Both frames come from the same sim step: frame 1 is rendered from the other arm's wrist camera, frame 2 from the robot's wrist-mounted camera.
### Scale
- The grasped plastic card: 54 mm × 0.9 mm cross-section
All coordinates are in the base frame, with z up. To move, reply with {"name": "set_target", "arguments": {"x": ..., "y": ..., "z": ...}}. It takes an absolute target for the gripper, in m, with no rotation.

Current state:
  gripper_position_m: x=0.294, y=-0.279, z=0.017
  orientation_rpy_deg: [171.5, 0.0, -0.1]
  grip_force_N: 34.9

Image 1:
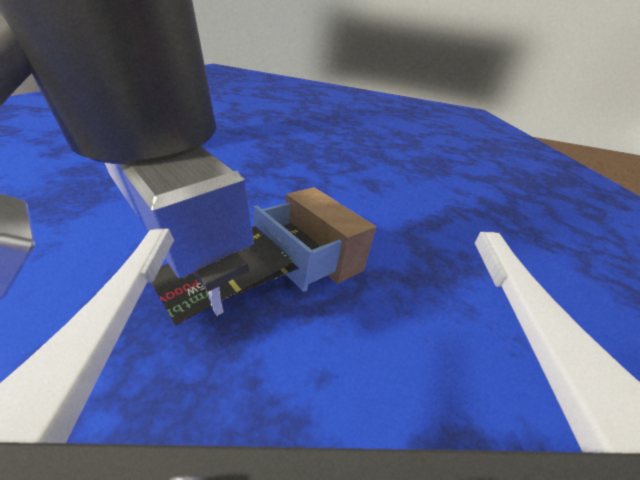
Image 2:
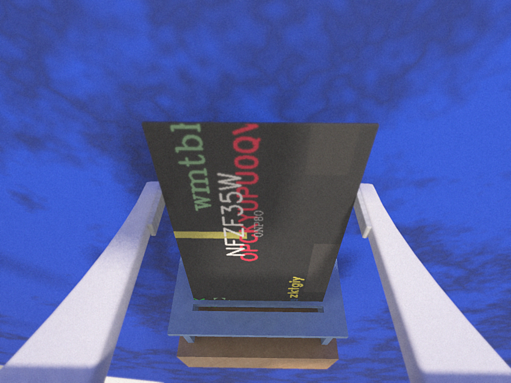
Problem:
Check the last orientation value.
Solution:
[171.5, 0.0, -0.1]
